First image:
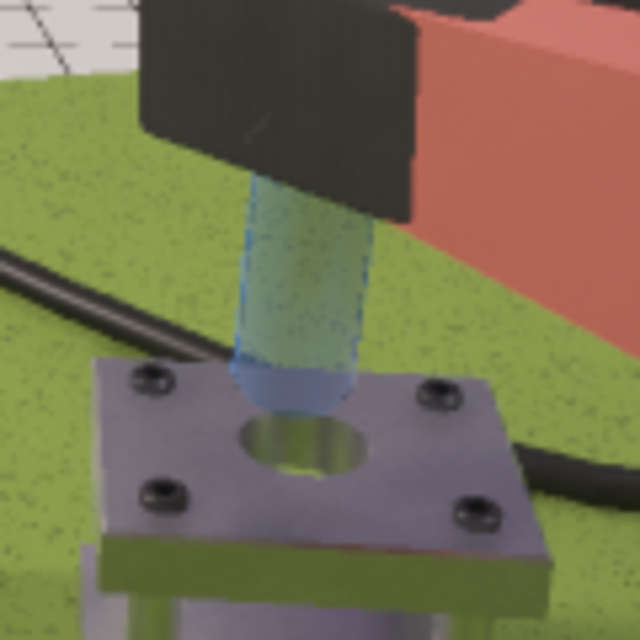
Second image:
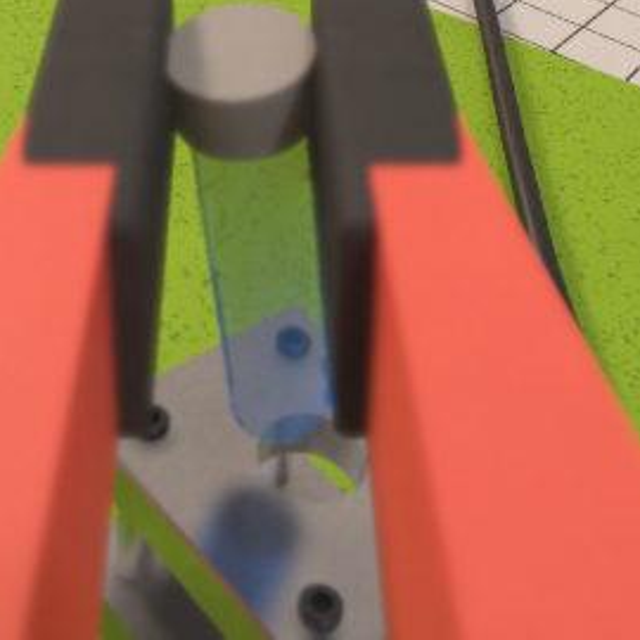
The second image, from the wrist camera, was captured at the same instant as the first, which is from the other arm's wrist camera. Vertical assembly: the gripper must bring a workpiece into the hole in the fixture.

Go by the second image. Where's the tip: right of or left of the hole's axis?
left
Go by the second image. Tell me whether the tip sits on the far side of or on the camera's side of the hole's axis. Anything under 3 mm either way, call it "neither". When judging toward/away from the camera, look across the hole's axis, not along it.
neither
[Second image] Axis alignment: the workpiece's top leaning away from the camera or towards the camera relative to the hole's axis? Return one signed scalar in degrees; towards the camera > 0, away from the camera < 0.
11
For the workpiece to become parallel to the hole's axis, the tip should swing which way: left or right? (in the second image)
left
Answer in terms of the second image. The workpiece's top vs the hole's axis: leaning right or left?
left
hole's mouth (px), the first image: [303, 442]
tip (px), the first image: [291, 380]
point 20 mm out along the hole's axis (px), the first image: [322, 240]
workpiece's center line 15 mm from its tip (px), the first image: [307, 249]
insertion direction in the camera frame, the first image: [-0.01, 0.94, 0.34]
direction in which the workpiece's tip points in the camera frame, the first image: [0.02, 0.82, 0.57]
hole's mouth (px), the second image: [312, 456]
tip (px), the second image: [281, 402]
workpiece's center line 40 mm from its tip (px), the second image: [246, 112]
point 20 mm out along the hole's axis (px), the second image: [340, 310]
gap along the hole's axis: 8.2 mm
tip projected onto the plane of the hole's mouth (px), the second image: [271, 460]
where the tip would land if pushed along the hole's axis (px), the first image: [284, 463]
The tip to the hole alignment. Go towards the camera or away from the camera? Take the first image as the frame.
away
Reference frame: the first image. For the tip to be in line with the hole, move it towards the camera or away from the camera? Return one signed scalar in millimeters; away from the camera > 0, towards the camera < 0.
4.3
